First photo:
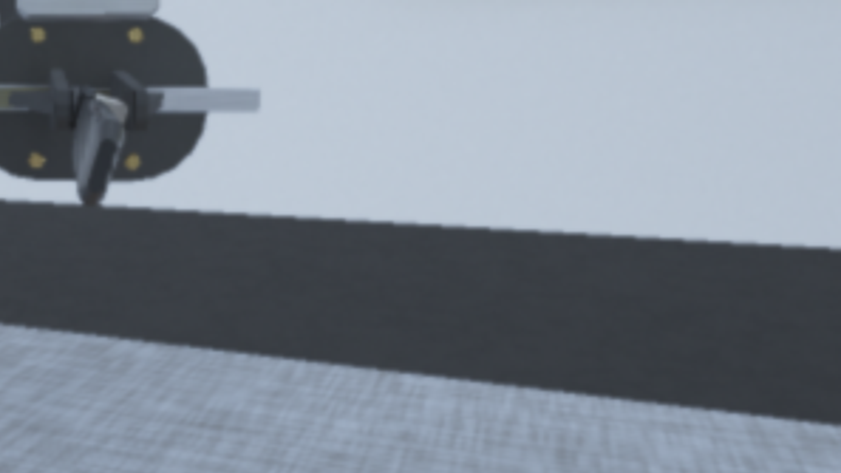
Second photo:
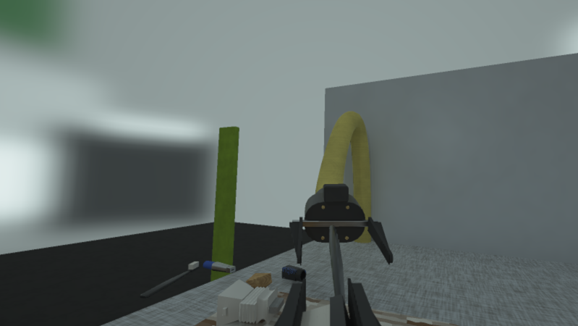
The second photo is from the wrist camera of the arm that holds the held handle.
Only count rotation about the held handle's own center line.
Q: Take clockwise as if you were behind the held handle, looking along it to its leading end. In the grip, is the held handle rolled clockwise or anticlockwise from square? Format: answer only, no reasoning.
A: Anticlockwise
